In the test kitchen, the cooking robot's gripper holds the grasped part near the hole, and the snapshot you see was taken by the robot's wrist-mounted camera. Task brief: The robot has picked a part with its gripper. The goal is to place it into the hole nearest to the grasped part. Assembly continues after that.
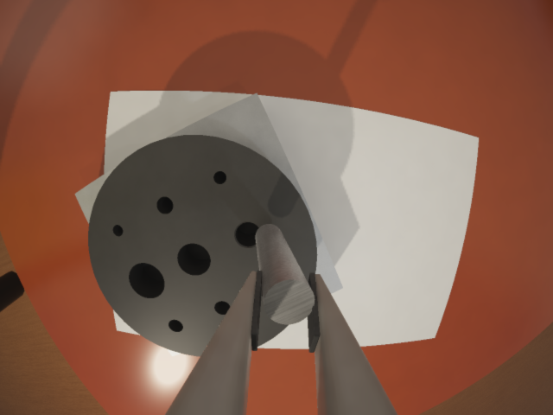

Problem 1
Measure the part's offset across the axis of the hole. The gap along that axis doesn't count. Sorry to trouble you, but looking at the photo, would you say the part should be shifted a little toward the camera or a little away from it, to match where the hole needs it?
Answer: away
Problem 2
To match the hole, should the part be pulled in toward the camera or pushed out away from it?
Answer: Pushed out
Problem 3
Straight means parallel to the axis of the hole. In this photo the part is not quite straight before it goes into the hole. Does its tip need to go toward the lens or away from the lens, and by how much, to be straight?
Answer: Toward the lens, 2°
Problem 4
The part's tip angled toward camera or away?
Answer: away
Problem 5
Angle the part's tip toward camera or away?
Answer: toward
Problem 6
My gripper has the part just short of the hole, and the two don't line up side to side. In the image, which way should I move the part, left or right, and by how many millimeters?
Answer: Left, 15 mm
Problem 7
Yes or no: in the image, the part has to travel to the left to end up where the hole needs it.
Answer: Yes
